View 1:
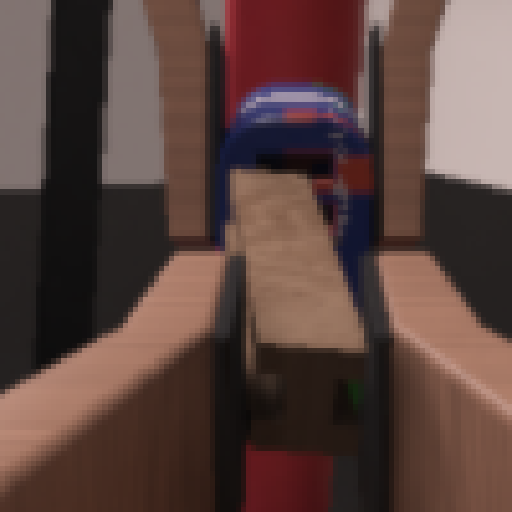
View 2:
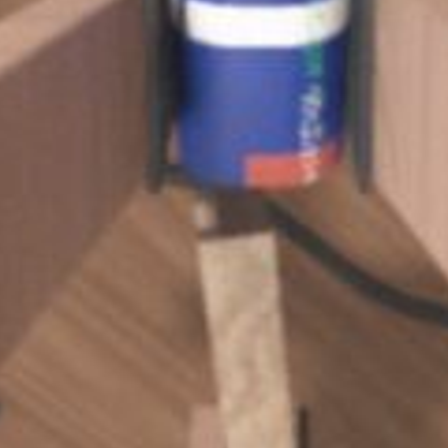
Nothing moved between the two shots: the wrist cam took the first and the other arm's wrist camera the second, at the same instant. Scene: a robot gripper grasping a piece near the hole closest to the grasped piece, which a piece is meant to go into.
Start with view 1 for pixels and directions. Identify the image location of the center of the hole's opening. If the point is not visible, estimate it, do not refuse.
(294, 191)
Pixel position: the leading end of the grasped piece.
(265, 209)
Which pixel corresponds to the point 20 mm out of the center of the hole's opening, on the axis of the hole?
(293, 217)
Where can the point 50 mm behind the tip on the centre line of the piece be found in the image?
(291, 324)
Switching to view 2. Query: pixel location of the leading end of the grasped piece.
(232, 211)
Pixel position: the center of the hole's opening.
(259, 134)
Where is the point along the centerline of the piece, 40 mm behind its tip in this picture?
(254, 404)
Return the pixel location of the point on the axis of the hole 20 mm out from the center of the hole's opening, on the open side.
(259, 251)
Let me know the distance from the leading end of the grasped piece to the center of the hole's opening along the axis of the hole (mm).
13.1 mm
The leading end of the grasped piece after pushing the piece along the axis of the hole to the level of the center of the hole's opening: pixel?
(230, 133)
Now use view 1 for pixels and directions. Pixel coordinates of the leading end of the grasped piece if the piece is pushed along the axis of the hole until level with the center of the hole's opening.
(267, 193)
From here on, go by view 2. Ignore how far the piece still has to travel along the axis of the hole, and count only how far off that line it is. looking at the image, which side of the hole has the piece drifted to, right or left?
left
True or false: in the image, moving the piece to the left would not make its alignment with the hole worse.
False
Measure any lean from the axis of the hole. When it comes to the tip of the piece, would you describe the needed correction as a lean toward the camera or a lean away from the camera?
Away
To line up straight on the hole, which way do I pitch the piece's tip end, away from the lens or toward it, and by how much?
Away from the lens, 3°
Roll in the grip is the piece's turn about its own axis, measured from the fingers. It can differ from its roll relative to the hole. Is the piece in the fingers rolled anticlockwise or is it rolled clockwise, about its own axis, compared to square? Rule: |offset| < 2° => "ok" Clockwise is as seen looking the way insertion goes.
Clockwise
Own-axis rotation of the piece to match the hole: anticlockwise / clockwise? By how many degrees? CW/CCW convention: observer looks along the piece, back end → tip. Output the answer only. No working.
Anticlockwise, 6°
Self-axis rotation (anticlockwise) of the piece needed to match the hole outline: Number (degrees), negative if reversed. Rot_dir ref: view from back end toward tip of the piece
6
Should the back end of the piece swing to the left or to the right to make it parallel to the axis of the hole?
Left
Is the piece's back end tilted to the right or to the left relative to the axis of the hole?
Right
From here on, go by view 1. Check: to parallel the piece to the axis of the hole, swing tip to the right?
Yes
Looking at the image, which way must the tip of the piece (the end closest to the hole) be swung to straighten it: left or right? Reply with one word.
right
